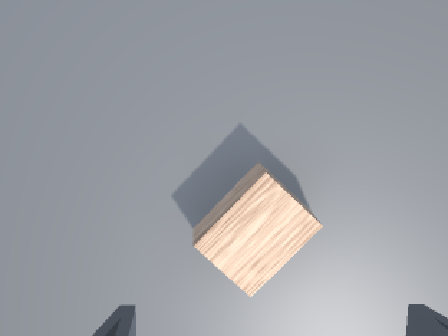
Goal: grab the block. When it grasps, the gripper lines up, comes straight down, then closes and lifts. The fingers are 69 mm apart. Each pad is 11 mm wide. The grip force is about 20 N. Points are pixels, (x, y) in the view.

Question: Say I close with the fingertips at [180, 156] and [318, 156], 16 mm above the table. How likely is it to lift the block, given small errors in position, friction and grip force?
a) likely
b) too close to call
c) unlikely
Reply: c
